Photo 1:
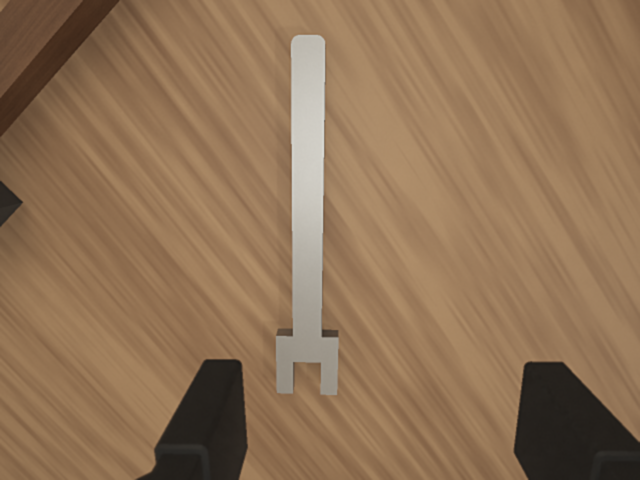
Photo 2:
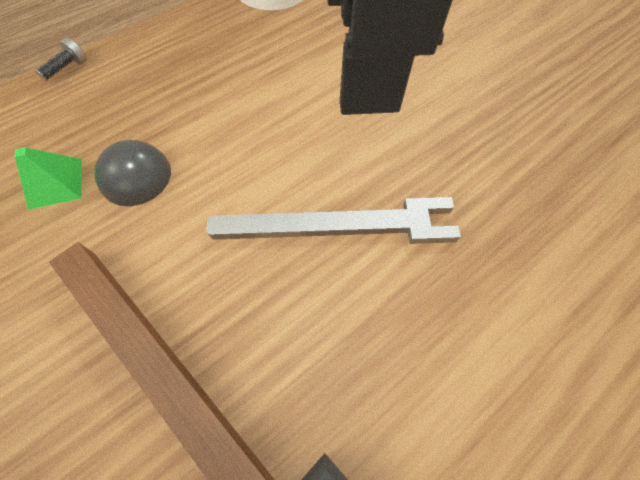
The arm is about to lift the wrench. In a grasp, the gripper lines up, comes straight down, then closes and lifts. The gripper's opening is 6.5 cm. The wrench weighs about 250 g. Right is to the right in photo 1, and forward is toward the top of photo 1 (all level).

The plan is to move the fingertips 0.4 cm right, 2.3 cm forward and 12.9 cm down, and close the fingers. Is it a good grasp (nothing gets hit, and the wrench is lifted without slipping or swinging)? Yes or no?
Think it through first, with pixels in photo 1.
Open fingertips: [302, 210] and [428, 209]
Their height above the table: 0.6 cm
Way in: a finger hits the wrench at [301, 233].
Answer: No

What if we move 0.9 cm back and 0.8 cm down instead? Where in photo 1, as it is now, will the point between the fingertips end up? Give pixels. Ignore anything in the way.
[375, 416]

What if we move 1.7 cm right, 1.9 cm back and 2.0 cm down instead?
[429, 419]

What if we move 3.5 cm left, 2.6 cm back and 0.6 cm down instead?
[246, 472]

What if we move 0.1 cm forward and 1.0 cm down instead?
[376, 380]
